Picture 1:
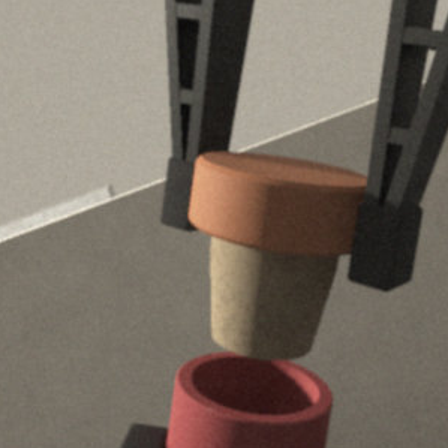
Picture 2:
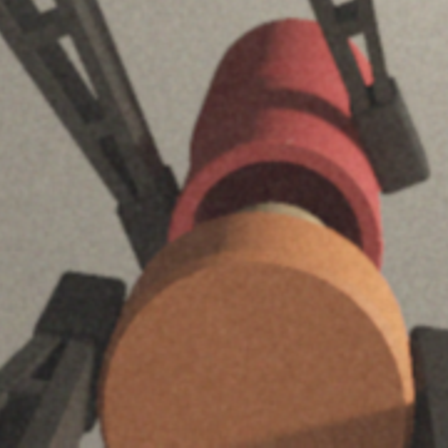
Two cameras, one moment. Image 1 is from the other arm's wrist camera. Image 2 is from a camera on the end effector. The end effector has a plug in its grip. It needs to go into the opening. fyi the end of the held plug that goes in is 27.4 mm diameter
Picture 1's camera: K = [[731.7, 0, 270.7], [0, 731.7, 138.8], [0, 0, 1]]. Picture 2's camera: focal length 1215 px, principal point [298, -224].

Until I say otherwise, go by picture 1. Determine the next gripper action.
It's lined up and straight, so slide it straight in.

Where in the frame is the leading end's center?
[261, 339]

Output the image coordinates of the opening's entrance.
[255, 383]

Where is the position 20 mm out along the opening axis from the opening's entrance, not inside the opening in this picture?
[268, 294]

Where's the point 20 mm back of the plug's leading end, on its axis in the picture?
[275, 249]

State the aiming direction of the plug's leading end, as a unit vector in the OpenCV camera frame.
[-0.14, 0.98, 0.10]

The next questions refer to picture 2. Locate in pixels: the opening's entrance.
[275, 247]

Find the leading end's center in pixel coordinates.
[271, 274]

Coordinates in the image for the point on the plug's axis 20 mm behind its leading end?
[263, 339]

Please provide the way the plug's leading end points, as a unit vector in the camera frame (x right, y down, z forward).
[0.03, -0.02, 1.00]

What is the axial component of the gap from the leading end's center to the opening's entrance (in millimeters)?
10.1

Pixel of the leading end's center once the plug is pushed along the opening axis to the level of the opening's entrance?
[275, 247]

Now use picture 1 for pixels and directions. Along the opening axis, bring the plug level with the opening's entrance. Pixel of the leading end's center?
[255, 383]
